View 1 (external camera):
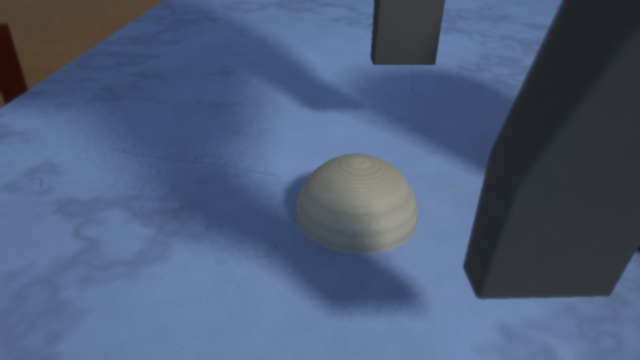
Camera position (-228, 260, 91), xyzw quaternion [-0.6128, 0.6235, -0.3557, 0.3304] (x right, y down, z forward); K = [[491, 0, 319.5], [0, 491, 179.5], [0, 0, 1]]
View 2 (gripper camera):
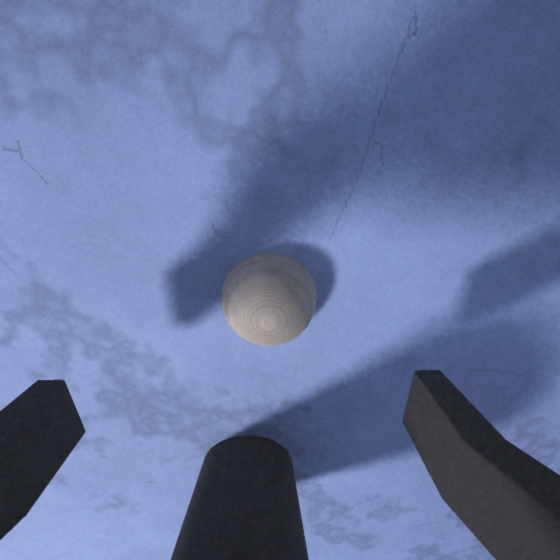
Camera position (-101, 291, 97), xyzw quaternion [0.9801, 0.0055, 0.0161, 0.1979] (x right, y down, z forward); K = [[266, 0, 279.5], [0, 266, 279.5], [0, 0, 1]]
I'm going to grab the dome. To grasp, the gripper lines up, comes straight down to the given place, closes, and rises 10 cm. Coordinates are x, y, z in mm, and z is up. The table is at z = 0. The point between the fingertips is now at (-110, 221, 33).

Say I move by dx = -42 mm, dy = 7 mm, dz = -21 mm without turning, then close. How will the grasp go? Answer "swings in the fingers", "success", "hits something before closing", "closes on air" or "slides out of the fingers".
hits something before closing
